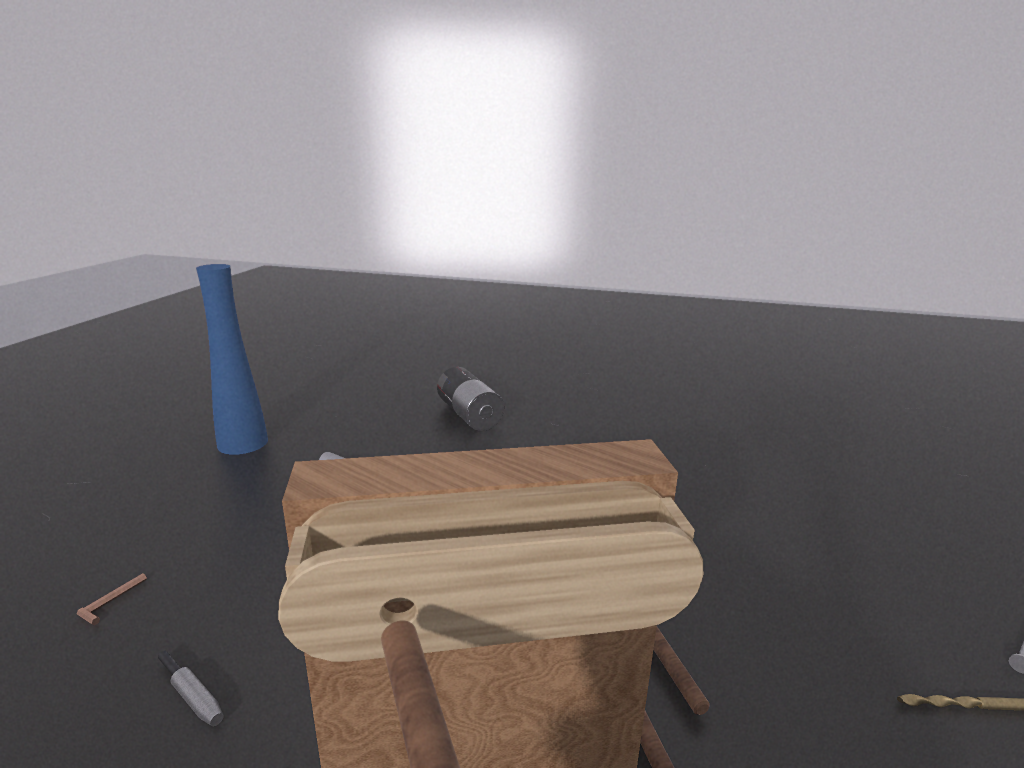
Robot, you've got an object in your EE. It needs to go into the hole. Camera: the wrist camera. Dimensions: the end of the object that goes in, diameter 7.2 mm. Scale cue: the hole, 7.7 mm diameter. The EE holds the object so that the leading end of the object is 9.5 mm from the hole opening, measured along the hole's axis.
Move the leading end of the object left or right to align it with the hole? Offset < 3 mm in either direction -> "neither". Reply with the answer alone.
neither
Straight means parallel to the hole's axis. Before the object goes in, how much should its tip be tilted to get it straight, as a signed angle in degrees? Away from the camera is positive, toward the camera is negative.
-6°
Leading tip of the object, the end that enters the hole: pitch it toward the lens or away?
Toward the lens
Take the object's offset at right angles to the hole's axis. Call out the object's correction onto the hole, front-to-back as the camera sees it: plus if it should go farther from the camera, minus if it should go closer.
+3 mm
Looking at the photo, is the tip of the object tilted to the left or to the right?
To the left.
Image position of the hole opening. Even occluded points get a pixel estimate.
(398, 612)
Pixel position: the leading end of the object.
(398, 632)
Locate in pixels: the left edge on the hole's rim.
(381, 613)
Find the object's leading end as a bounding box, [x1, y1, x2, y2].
[384, 621, 410, 644]
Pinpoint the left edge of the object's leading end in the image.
(384, 635)
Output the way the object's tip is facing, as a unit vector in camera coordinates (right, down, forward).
[-0.35, -0.28, 0.90]
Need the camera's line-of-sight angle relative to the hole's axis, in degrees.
42°
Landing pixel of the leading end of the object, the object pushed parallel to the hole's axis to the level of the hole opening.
(398, 600)
